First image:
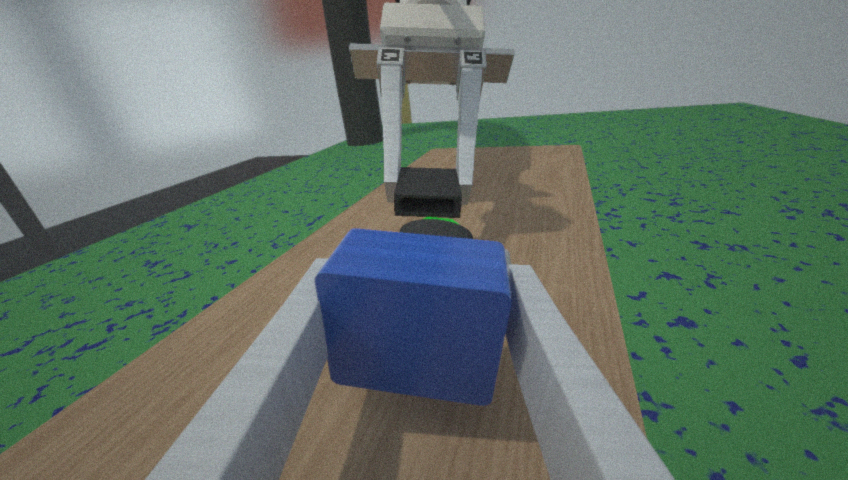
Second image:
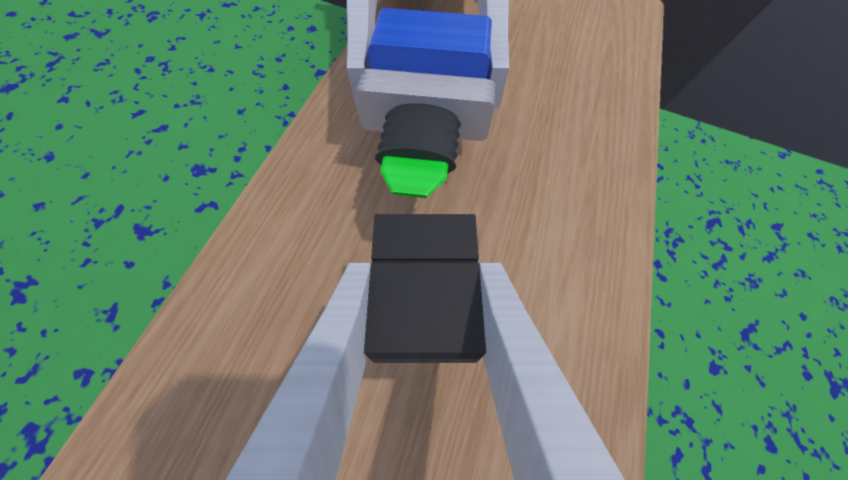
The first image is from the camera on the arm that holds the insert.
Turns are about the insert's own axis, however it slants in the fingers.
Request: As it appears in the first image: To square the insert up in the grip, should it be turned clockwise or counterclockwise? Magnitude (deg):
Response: 0 deg
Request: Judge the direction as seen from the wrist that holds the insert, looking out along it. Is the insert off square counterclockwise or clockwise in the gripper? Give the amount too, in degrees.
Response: 0 deg
